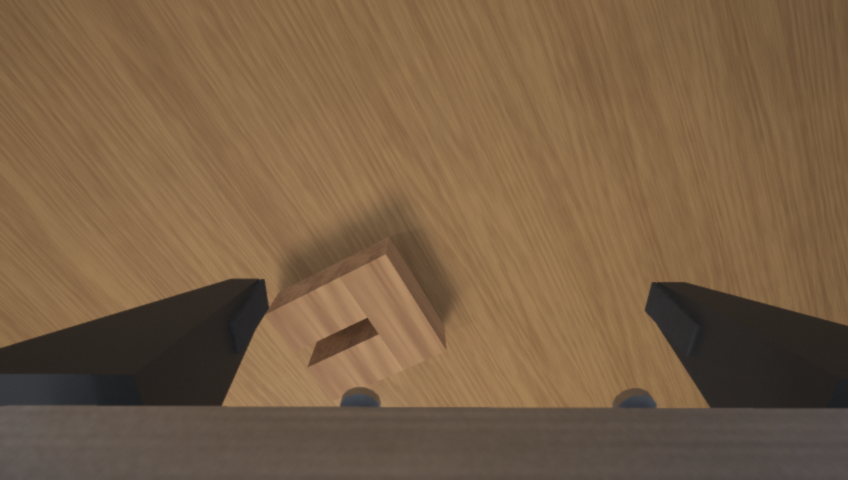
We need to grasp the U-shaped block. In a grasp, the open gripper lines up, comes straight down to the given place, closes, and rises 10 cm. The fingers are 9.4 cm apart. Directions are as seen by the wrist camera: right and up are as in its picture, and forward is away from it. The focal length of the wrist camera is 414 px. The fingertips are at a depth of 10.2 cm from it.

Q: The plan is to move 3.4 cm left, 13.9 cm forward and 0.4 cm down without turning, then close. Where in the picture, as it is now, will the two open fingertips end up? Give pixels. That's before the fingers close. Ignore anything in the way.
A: [298, 270] and [460, 271]

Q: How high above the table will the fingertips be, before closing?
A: 1.2 cm

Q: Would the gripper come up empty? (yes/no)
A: yes

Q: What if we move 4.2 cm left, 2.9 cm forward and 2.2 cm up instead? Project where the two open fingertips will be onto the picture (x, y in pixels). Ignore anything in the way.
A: [168, 211] and [466, 214]

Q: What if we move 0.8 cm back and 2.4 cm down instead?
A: [253, 405] and [666, 406]

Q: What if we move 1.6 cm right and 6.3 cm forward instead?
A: [366, 273] and [601, 274]

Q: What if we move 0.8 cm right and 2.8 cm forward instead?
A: [325, 282] and [624, 284]
